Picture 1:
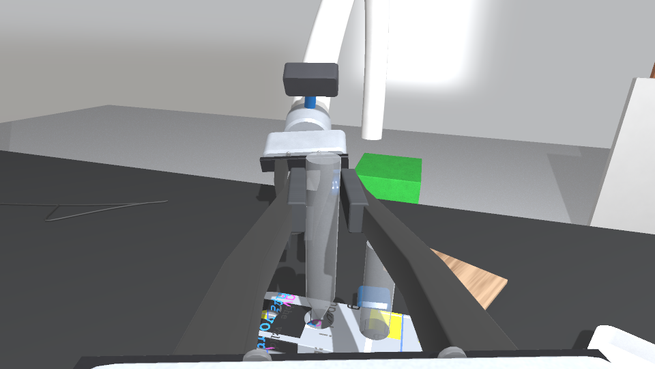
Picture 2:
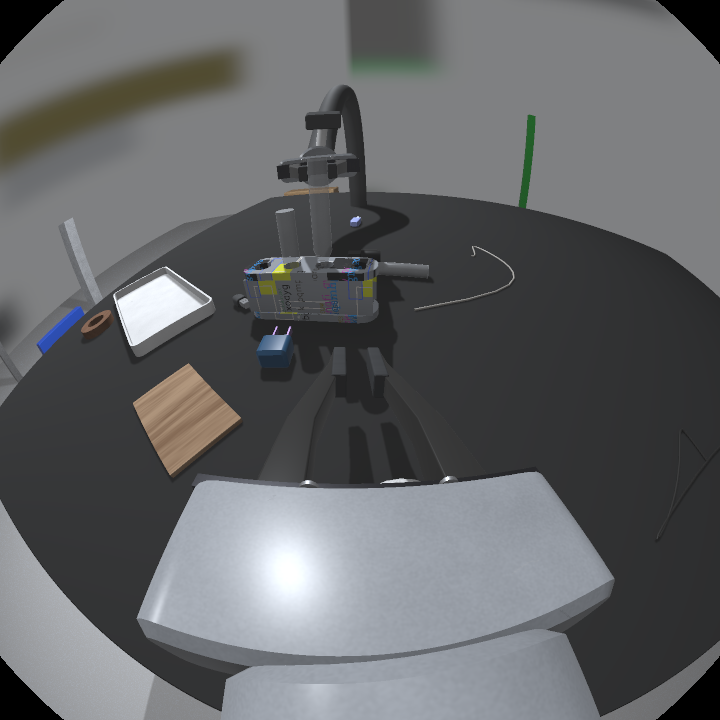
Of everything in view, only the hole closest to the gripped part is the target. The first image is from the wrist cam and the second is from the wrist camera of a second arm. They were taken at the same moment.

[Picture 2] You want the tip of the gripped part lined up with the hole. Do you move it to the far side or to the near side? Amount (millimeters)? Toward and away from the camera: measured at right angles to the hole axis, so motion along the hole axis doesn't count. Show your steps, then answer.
Picture 2: lower end at (324, 265), hole at (324, 265)
Picture 1: lower end at (319, 315), hole at (319, 318)
Let g be the gap along the axis, d the offset away from picture 2's camera, and s the offset to the right in picture 2
s ≈ -0.5 mm
In picture 2 it looks -0.5 mm out along the axis: 0.93 g + 0.37 d = -0.5
In picture 1 it looks 1.6 mm out along the axis: 0.76 g - 0.64 d - 0.05 s = 1.6
Solving: g = 0.3 mm, d = -2.1 mm
=> far side, 2.1 mm
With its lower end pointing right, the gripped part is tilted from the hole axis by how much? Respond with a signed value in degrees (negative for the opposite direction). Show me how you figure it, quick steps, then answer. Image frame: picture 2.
Lower end at (324, 265)
50 mm back along its center line: (320, 211)
If it were straight, that would be at (319, 212)
The difference has a component of 1.0 px right
At about 1.2 px/mm, that's 1.0 / 1.2 = 0.8 mm
Its top leans asin(0.8 / 50) = 1° that way, so its lower end points left
=> -1
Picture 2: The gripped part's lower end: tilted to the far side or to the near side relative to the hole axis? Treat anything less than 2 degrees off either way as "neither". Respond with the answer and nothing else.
near side
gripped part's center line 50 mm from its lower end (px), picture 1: (321, 242)
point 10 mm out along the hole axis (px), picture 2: (323, 254)
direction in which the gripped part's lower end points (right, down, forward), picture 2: [0.03, 0.80, 0.60]
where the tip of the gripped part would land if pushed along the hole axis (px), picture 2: (324, 265)
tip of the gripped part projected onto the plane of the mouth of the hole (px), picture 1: (319, 316)
